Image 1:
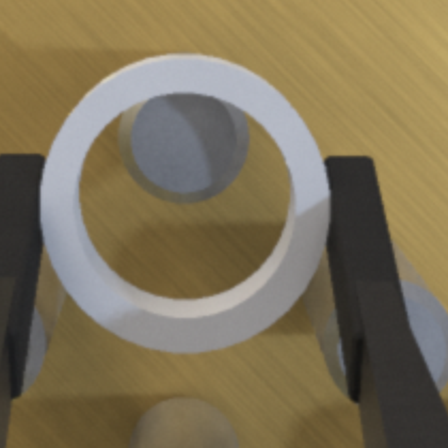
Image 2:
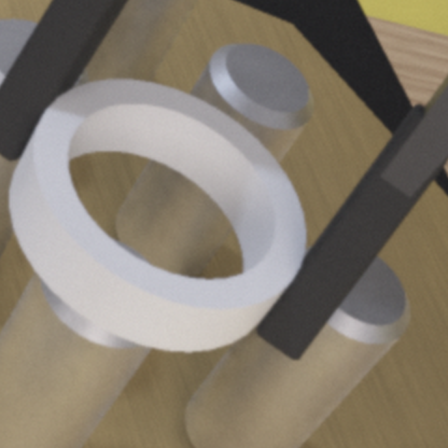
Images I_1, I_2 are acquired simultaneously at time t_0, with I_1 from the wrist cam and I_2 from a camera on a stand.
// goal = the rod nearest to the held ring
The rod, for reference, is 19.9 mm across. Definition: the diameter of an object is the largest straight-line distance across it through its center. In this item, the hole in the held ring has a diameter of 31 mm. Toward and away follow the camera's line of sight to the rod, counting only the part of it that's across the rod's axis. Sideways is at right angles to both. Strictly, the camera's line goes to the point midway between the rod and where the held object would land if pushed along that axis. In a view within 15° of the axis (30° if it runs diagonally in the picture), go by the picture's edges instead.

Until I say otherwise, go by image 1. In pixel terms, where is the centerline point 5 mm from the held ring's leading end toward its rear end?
[184, 198]
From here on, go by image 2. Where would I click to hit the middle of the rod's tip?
[111, 281]
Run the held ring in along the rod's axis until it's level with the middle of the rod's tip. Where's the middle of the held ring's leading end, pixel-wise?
[132, 253]
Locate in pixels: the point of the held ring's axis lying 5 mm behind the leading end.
[159, 211]
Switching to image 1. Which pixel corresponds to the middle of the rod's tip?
[183, 139]
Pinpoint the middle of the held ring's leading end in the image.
[184, 192]
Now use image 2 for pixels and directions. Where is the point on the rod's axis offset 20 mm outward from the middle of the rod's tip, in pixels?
[170, 189]
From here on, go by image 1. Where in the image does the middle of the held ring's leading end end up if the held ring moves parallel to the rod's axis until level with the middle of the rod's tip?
[184, 187]
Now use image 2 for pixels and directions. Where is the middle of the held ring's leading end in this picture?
[145, 233]
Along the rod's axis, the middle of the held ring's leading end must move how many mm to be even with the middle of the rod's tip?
4.4 mm
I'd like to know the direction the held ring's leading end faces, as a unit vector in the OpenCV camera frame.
[-0.40, 0.58, 0.71]
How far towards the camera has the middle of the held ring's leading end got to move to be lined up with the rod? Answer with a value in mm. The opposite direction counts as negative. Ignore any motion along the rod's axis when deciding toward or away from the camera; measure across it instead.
7.1
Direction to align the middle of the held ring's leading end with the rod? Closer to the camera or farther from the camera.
Closer
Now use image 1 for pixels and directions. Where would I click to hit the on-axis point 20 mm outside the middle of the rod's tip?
[183, 158]
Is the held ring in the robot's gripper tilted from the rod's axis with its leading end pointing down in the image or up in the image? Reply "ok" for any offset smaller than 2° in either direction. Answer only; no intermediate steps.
ok
